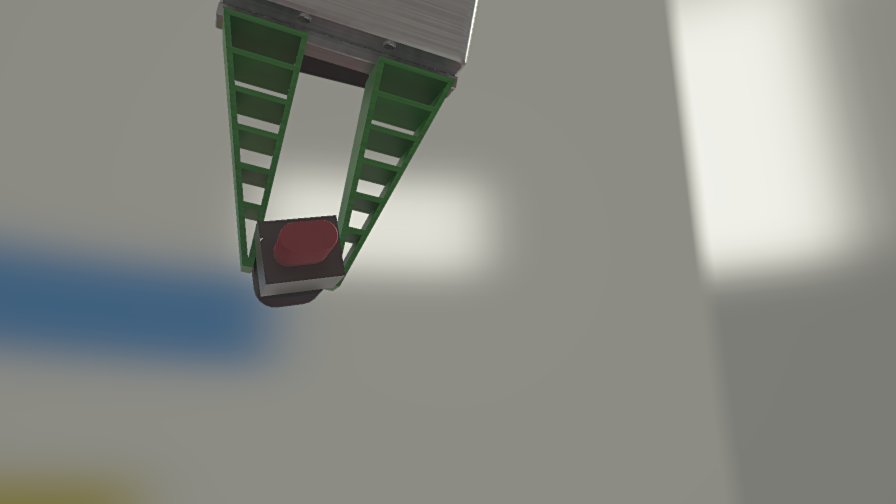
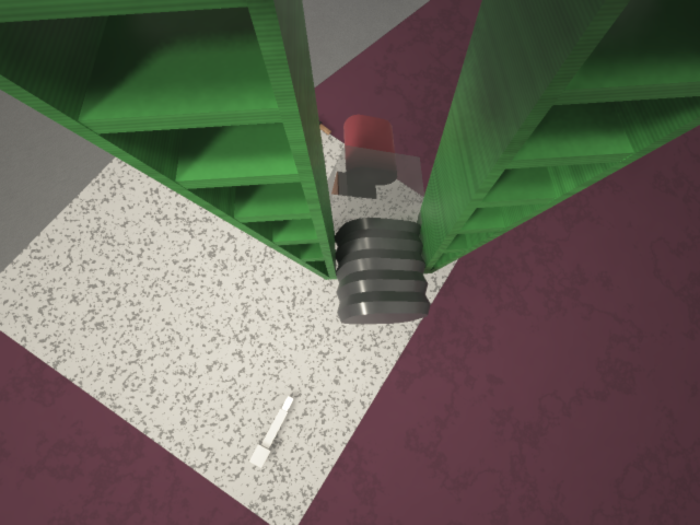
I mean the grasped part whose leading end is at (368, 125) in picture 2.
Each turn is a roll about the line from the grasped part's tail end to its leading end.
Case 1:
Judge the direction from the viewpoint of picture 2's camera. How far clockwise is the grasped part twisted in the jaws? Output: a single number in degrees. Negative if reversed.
19
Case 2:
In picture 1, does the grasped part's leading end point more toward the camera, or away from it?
toward
